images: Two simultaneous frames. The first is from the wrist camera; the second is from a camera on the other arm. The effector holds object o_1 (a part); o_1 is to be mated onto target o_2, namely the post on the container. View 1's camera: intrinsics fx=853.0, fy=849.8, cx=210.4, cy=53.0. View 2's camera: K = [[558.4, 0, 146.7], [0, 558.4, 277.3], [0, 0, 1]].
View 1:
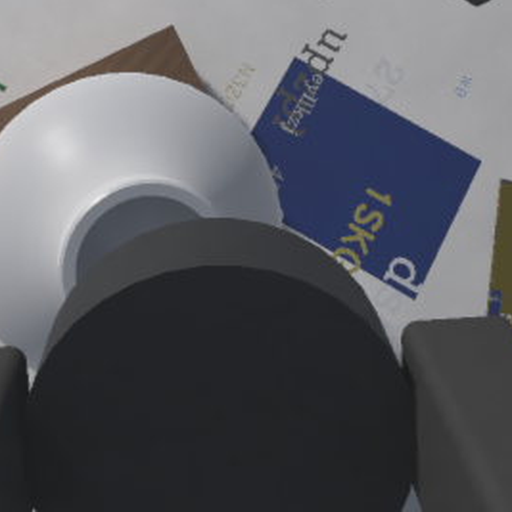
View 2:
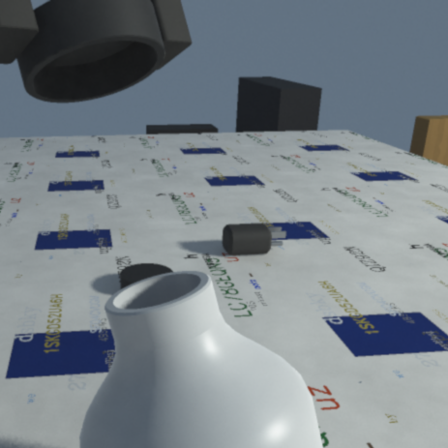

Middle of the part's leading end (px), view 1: (217, 380)
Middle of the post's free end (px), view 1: (149, 269)
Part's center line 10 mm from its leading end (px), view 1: (219, 430)
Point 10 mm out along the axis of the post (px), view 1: (155, 279)
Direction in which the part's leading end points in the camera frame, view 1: [-0.02, -0.18, 0.98]
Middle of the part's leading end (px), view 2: (95, 73)
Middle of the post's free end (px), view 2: (156, 290)
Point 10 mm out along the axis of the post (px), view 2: (148, 262)
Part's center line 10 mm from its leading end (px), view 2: (87, 40)
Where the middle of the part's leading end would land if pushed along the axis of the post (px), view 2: (157, 290)
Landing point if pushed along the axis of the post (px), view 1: (149, 267)
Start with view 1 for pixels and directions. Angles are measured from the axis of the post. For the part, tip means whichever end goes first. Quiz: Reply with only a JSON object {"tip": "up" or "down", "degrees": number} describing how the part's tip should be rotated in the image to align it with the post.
{"tip": "down", "degrees": 13}
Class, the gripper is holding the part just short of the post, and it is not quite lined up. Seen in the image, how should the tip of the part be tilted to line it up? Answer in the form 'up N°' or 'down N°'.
down 13°
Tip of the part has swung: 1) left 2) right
2
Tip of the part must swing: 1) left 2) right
1
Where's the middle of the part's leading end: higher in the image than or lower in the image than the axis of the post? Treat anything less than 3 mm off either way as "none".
none
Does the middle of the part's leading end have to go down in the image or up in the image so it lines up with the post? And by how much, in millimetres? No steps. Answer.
Down, 0.3 mm
